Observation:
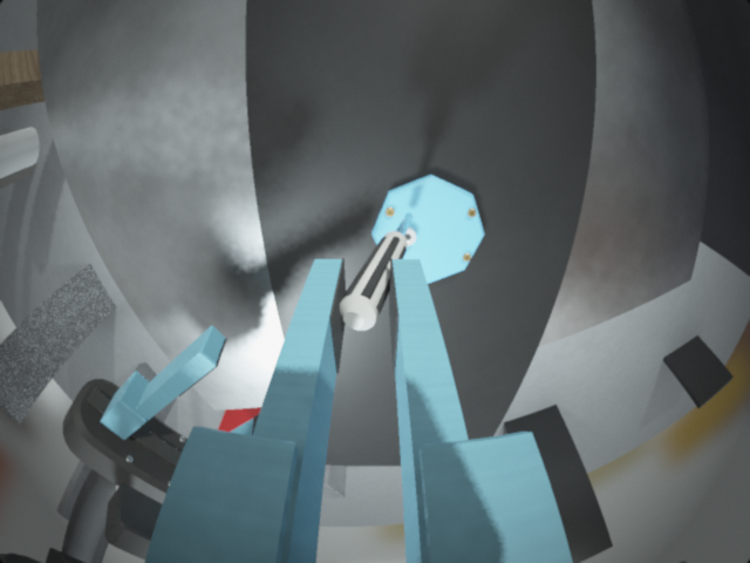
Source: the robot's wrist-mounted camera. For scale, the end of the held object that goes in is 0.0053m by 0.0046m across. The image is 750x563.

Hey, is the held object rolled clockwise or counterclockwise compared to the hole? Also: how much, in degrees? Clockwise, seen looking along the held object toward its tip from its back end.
Unclear from this view: somewhere between 11° clockwise and 25° counterclockwise. A closer look or another angle would help.
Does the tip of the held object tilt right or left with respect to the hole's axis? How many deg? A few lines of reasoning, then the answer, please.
Tip at [409, 216]
50 mm back along its center line: [392, 247]
If it were straight, that would be at [420, 248]
The difference has a component of 27.1 px left
At about 2.15 px/mm, that's 27.1 / 2.15 = 12.6 mm
Its back end leans asin(12.6 / 50) = 15° that way, so its tip points right
Final answer: right, 15°
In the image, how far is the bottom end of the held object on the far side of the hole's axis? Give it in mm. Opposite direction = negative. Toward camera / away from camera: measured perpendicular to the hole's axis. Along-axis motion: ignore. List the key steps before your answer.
Tip at [409, 216], hole at [407, 237]
Gap along the axis ≈ 2.5 mm
Pushed straight in, it lands at [408, 214]
Its miss has a component of 21.2 px closer to the camera
Scale that way ≈ 1.47 px/mm
Offset = 21.2 / 1.47 = 14.4 mm
Final answer: -14.4
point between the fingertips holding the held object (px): [367, 284]
